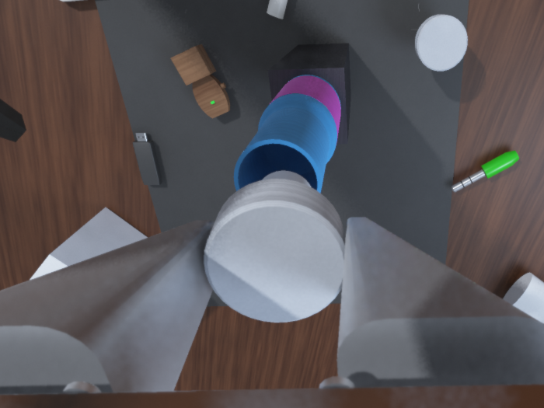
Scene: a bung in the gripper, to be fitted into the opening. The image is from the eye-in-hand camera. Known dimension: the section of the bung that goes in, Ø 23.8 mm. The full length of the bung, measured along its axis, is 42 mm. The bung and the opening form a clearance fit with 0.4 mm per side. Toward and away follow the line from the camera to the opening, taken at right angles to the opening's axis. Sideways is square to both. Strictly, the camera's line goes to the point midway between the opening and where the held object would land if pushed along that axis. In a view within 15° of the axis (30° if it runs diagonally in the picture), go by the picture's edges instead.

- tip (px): [285, 198]
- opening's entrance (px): [277, 182]
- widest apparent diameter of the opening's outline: 81 px
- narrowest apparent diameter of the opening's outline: 72 px
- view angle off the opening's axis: 23 degrees
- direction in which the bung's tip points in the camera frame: [-0.11, -0.51, 0.85]
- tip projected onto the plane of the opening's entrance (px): [285, 197]
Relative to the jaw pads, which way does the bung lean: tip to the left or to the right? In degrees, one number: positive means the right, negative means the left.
-6
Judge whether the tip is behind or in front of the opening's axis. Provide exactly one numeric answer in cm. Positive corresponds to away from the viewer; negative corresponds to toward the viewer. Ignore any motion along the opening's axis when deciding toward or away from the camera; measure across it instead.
0.4
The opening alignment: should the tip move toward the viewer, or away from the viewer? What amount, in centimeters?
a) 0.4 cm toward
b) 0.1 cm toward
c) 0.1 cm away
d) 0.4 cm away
a
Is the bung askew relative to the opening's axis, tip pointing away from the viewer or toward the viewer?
away
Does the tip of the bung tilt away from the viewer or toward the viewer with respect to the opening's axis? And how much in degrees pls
away, 3 degrees
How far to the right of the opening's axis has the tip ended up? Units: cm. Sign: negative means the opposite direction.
0.4
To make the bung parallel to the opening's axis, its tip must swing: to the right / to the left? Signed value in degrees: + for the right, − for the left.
5
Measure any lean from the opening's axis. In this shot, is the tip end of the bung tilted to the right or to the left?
It's tilted to the left.
